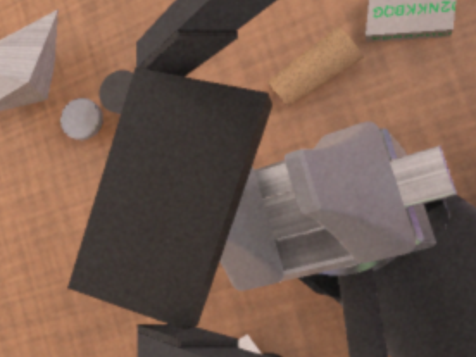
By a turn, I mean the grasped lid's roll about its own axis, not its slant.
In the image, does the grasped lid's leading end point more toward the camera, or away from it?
Away
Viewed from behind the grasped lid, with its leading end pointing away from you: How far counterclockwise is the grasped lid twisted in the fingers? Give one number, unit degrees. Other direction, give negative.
-17.9
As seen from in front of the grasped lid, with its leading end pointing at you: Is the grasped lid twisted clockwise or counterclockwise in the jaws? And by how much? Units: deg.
Counterclockwise, 17.9°
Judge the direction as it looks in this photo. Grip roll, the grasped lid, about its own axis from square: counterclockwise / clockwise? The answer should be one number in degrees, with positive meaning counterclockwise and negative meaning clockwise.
-17.9
